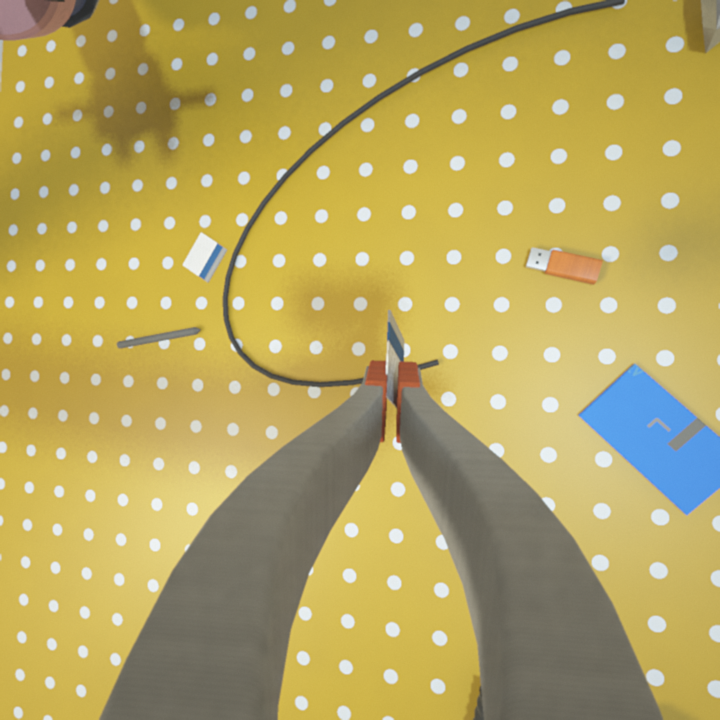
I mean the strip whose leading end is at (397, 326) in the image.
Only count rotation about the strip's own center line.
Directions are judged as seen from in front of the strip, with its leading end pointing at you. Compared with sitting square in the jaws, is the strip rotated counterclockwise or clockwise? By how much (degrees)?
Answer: 11° clockwise

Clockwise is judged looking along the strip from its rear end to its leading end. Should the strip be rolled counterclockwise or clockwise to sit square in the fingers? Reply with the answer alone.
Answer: Clockwise
